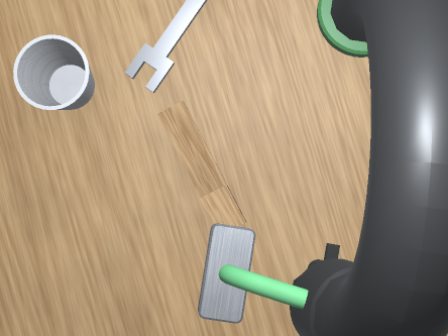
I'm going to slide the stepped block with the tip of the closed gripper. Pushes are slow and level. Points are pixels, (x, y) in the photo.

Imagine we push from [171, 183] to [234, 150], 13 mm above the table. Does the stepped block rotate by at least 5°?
Yes.
